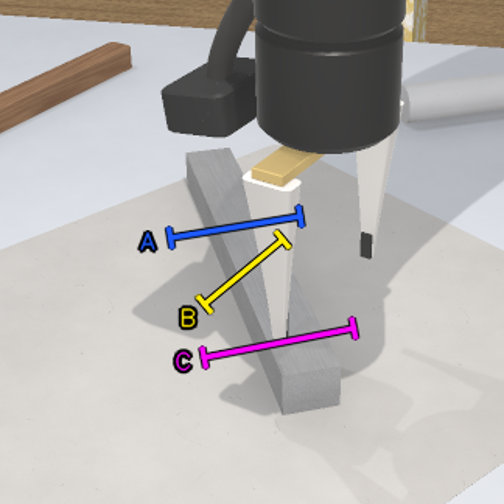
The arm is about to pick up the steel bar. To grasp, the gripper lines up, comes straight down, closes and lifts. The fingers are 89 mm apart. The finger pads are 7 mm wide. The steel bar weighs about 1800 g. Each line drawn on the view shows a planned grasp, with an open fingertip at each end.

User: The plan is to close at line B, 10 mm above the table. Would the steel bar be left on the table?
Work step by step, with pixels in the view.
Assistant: Open fingertips: [204, 304] and [282, 239]
Way in: clear.
The fingers overlap it by 16 mm from their tips.
They meet a corner or a slope.
That's too steep for friction to hold.
Answer: Yes
